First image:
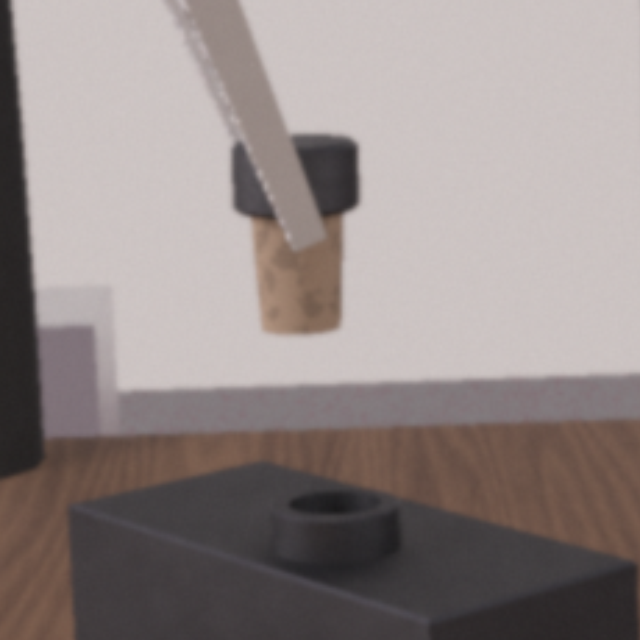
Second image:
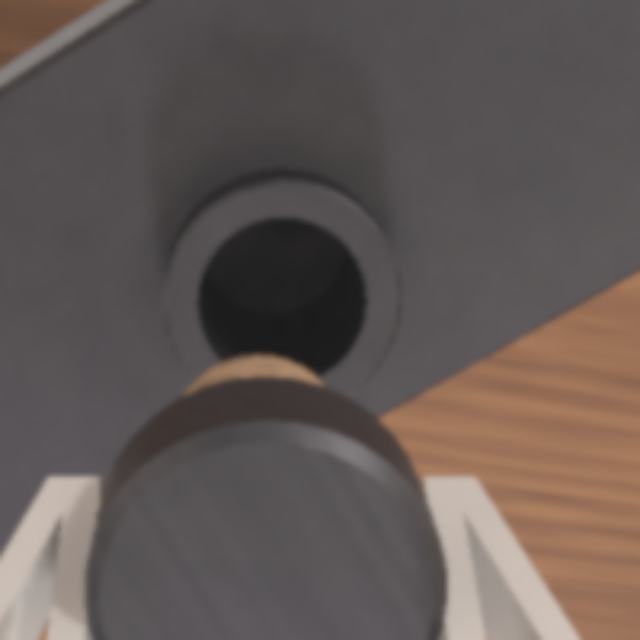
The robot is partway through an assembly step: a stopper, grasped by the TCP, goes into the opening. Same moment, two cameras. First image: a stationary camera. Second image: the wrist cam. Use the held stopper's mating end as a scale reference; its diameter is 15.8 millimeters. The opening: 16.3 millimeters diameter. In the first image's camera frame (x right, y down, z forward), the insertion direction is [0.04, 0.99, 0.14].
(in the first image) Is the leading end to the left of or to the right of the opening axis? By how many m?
0.005 m left
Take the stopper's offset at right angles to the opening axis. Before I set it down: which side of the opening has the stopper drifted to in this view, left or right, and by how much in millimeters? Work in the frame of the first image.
Left, 5 millimeters
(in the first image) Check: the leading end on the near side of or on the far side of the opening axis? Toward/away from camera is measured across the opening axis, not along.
Far side
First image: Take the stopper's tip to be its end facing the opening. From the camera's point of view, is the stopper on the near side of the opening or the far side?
The far side.
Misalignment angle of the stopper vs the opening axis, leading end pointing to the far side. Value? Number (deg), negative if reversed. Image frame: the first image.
0
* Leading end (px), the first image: (301, 327)
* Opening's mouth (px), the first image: (334, 502)
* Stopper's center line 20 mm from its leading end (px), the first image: (296, 214)
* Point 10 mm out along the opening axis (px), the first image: (332, 447)
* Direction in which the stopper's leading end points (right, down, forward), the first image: [0.04, 0.99, 0.14]
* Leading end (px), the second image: (257, 442)
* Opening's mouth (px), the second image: (282, 303)
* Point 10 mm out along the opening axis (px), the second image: (285, 327)
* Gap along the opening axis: 0.031 m
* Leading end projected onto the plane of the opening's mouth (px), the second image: (251, 347)
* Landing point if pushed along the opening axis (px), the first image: (308, 500)
